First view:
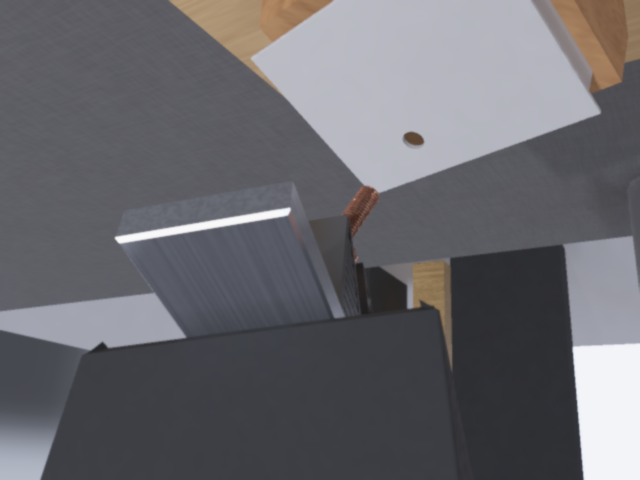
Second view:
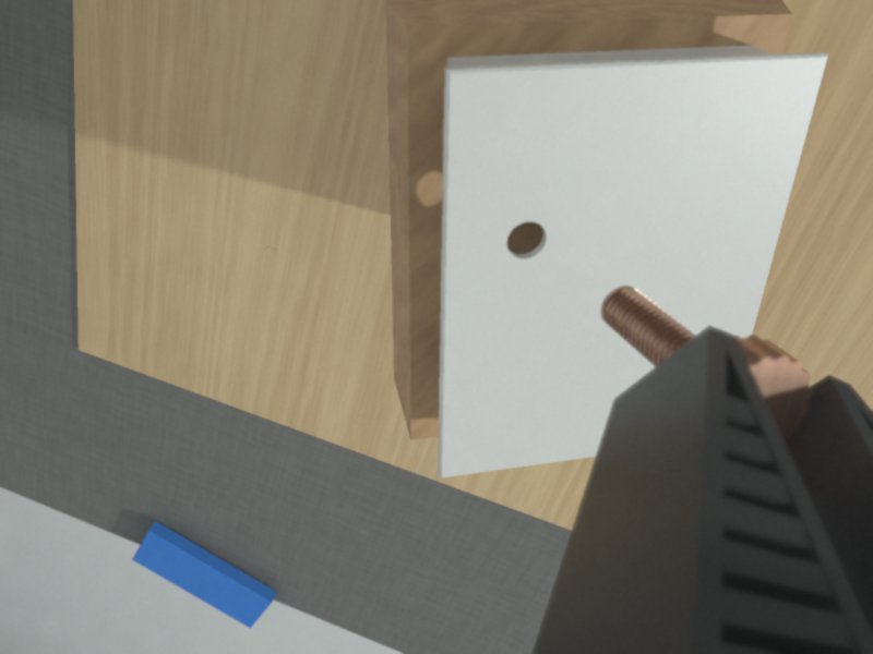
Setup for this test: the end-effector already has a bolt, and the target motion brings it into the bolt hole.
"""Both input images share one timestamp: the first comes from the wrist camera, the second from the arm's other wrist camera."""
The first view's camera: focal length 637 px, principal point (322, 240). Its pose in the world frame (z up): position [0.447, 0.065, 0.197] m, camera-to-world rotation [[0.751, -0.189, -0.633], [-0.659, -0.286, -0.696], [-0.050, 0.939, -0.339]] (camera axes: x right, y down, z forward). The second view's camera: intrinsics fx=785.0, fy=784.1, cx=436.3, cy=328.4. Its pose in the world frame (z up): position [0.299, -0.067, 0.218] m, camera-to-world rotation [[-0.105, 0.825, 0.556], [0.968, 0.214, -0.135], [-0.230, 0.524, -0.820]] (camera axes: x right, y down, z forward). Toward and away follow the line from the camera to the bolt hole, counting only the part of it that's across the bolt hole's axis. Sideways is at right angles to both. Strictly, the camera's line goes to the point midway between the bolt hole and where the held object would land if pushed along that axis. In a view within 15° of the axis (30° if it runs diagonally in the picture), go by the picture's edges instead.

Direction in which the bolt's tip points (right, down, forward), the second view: [-0.33, -0.46, 0.82]
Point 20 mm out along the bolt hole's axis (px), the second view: (570, 304)
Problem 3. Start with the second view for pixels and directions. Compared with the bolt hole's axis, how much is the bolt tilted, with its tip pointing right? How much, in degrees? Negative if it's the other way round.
-8.1
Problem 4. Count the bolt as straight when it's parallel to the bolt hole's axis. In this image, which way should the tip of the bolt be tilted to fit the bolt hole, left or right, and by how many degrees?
Right, 8.1 degrees
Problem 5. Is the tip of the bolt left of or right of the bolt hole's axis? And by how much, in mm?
5.2 mm right
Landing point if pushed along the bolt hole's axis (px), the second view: (555, 223)
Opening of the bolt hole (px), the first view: (413, 140)
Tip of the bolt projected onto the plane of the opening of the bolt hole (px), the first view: (397, 132)
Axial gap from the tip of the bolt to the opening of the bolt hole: 25.7 mm
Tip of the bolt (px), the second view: (619, 305)
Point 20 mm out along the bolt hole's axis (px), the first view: (393, 187)
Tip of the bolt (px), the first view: (370, 193)
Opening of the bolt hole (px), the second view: (526, 240)
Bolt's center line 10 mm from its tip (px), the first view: (353, 217)
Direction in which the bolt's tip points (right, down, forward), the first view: [0.48, -0.66, 0.58]
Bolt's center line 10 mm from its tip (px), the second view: (662, 341)
